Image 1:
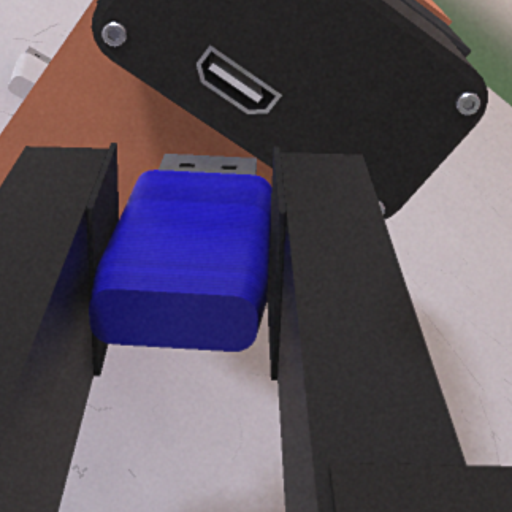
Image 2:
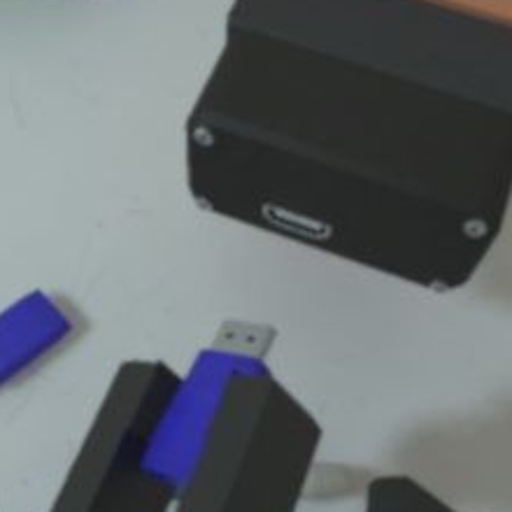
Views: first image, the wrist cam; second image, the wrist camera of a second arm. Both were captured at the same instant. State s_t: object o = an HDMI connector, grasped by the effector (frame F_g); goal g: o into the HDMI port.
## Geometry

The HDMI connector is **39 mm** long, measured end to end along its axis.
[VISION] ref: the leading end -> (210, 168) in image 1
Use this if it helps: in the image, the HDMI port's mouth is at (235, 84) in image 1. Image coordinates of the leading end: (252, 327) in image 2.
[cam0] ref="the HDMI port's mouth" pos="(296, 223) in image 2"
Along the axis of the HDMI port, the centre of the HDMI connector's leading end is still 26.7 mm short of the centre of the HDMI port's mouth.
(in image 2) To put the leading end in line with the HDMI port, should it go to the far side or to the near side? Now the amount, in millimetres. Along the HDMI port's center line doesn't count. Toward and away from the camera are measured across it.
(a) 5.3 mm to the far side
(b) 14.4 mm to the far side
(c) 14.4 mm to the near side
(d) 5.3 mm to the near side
d
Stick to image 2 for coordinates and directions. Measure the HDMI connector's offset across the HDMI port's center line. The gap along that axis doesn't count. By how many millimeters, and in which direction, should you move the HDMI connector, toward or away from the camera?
5.3 mm toward the camera
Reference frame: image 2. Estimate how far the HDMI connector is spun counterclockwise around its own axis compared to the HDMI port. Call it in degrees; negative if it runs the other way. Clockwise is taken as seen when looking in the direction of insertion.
35
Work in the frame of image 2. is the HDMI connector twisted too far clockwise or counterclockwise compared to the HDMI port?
counterclockwise
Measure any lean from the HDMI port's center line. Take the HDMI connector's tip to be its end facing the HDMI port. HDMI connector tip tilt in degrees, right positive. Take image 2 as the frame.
4
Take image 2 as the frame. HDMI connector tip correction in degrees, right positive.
-4
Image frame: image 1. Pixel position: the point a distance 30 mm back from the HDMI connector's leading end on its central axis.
(184, 274)
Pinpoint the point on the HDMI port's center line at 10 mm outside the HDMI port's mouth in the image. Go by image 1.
(235, 104)
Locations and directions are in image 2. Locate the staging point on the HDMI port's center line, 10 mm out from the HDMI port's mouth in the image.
(281, 257)
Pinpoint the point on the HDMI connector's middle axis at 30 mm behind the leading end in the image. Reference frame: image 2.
(193, 442)
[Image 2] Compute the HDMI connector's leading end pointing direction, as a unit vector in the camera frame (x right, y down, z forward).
[0.43, -0.81, 0.39]
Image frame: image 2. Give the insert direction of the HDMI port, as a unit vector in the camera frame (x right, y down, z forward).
[0.36, -0.84, 0.41]
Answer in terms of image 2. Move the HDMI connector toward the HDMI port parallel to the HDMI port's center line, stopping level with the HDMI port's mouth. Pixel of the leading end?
(291, 233)
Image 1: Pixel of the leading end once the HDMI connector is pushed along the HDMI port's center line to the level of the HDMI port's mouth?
(216, 104)
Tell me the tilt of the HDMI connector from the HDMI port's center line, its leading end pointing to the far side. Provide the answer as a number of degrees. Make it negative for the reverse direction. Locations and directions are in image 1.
2
